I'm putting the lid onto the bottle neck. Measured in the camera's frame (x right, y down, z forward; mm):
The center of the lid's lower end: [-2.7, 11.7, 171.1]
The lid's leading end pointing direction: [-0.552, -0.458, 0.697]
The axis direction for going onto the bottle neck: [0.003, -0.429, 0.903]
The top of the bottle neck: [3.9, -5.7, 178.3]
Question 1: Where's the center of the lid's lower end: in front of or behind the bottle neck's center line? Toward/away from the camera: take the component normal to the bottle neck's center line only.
behind
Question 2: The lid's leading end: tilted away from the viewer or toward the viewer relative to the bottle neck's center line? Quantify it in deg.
toward, 8°
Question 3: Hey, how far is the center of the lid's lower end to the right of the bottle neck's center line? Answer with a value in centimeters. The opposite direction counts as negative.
-0.7
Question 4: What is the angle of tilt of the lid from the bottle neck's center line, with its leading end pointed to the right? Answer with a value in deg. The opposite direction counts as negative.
-34
